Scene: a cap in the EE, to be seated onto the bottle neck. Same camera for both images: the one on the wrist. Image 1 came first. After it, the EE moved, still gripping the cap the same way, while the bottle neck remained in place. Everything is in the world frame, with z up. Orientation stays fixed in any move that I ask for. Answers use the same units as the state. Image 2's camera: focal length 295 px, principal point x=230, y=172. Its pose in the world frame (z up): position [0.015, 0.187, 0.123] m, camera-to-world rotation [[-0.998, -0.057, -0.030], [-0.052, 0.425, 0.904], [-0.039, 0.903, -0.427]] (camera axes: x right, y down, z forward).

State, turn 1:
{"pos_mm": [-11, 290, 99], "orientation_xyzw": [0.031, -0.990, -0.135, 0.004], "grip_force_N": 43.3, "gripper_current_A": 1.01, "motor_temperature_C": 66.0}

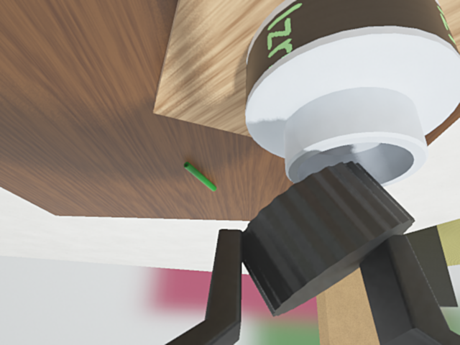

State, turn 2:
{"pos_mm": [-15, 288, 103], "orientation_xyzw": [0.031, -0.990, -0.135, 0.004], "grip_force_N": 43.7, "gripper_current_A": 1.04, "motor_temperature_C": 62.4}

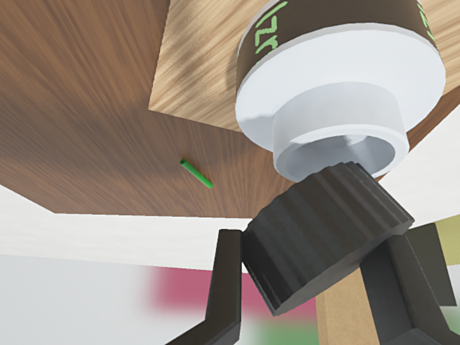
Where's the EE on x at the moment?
-15
